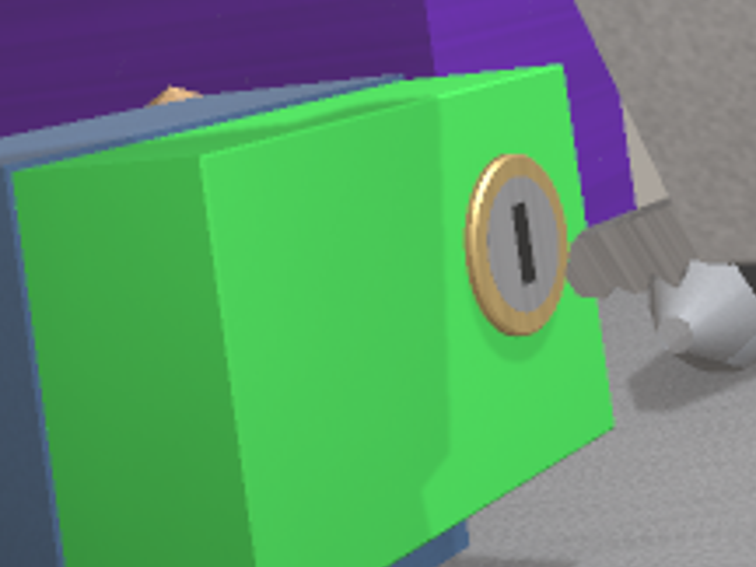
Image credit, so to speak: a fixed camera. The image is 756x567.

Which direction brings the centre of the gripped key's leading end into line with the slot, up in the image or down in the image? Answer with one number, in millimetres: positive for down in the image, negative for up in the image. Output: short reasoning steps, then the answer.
Tip at (576, 279), slot at (523, 243)
Gap along the axis ≈ 10.0 mm
Pushed straight in, it lands at (492, 282)
Its miss has a component of 37.1 px down in the image
Scale that way ≈ 9.66 px/mm
Offset = 37.1 / 9.66 = 3.8 mm
Answer: -3.8
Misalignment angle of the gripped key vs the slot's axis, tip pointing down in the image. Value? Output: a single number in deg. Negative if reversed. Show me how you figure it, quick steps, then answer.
Tip at (576, 279)
10 mm back along its center line: (652, 251)
If it were straight, that would be at (663, 275)
The difference has a component of 25.0 px up in the image
At about 10.37 px/mm, that's 25.0 / 10.37 = 2.4 mm
Its rear end leans asin(2.4 / 10) = 14° that way, so its tip points down in the image
Answer: 14
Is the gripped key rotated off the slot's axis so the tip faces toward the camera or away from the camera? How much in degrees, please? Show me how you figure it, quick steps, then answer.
If it were straight, the gripped key would be seen about 60° from end-on
It's seen about 53° from end-on
Its rear end leans 60 - 53 = 7° toward the camera, so its tip points away from the camera
Answer: 7° away
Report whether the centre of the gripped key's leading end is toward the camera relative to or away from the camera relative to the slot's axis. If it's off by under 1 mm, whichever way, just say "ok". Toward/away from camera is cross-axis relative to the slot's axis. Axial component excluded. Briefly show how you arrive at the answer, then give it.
Tip at (576, 279), slot at (523, 243)
Gap along the axis ≈ 10.0 mm
Pushed straight in, it lands at (492, 282)
Its miss has a component of 32.6 px toward the camera
Scale that way ≈ 5.09 px/mm
Offset = 32.6 / 5.09 = 6.4 mm
Answer: toward
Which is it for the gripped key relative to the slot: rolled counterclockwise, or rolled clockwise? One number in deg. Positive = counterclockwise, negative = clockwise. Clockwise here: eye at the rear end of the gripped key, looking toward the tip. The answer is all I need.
19
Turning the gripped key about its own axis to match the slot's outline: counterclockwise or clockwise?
clockwise
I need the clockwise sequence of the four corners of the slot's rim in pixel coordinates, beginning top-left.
(511, 206), (524, 201), (536, 281), (522, 287)
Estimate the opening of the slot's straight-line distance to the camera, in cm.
20.8 cm
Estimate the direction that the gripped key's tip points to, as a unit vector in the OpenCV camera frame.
[-0.74, 0.38, 0.56]
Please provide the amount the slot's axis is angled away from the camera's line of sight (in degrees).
58
